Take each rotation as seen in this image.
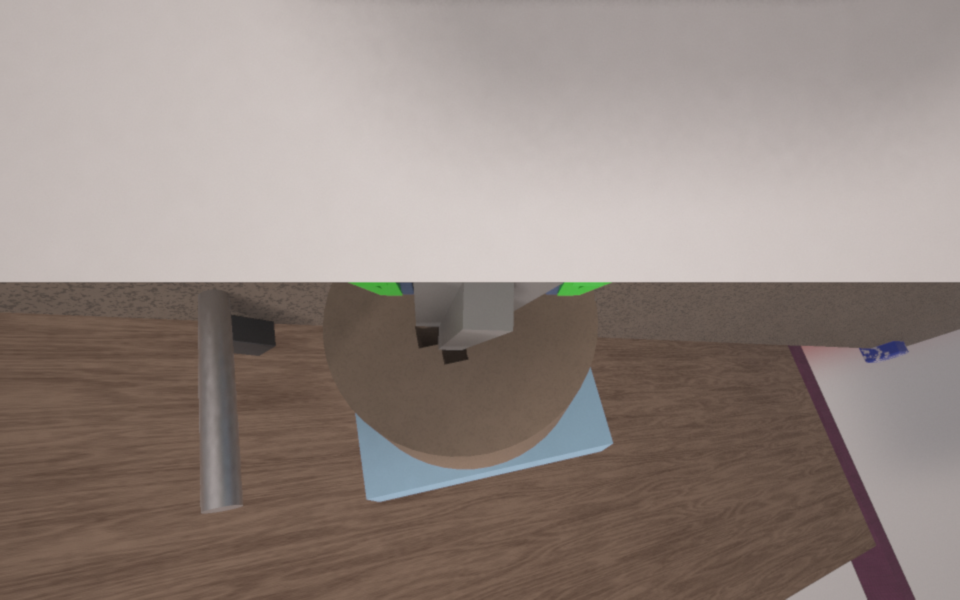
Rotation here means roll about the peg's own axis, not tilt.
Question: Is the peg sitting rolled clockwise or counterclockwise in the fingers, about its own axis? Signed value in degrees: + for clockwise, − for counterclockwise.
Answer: 1.4
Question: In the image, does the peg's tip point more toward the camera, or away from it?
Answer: away
